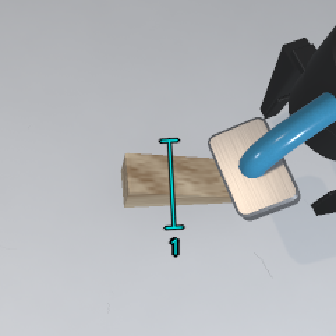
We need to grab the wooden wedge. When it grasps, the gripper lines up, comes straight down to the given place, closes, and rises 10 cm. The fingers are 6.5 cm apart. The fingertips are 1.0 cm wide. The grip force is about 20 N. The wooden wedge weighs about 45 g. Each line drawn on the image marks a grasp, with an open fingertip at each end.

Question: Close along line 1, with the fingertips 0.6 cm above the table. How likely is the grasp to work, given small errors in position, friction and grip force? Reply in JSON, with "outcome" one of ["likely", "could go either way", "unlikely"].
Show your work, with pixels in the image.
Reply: Open fingertips: (174, 227) and (169, 140)
Way in: clear.
The fingers overlap it by 2.7 cm from their tips.
Width at the pads: 2.7 cm
Once gripped, the pads press on it head-on.
Weight: about 45 g
Center of mass: (182, 181), 0.7 cm horizontally from the middle of where it's gripped
The pads can hold that.
Answer: {"outcome": "likely"}
